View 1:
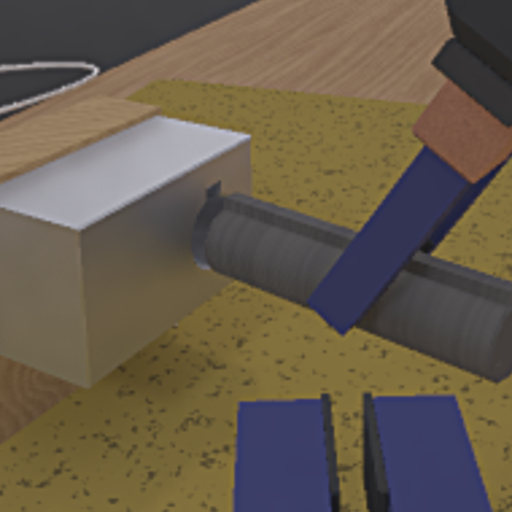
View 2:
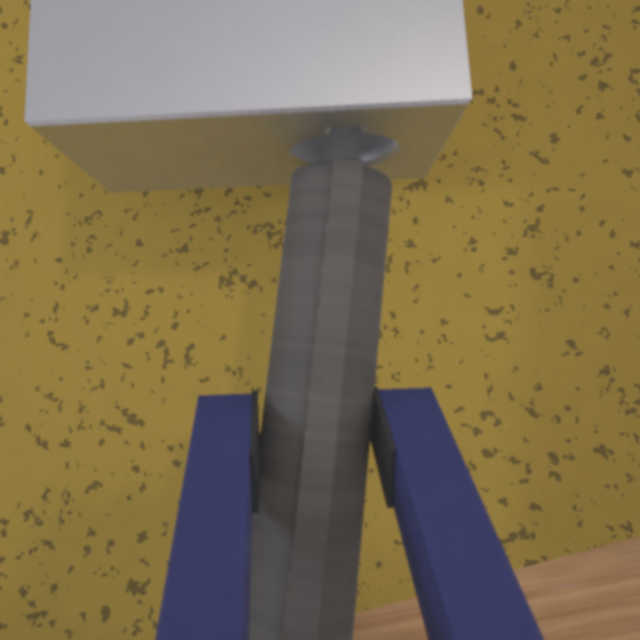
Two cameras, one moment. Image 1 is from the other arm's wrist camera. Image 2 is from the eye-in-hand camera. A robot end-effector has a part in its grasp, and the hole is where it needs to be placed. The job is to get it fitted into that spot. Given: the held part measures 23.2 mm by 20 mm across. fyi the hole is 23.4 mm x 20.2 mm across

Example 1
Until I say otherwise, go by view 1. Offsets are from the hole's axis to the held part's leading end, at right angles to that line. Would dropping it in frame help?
No
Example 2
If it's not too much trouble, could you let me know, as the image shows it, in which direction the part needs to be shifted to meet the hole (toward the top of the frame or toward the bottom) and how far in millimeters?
Toward the top of the frame, 1.0 mm
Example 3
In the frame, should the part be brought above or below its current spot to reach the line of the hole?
Above
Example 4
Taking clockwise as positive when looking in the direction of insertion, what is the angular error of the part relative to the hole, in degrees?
3.7°
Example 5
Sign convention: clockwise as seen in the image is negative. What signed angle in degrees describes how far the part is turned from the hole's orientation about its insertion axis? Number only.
-3.7
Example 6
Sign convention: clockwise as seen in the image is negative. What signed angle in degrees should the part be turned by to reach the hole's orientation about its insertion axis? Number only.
3.7
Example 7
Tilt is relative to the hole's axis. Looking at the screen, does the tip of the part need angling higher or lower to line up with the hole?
Lower
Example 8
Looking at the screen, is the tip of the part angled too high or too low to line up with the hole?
Too high
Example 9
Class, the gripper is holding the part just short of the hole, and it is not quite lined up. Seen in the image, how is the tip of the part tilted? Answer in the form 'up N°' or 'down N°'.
up 3.8°
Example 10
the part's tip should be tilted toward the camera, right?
yes
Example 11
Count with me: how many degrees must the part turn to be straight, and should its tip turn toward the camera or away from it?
7.8 degrees, toward the camera.
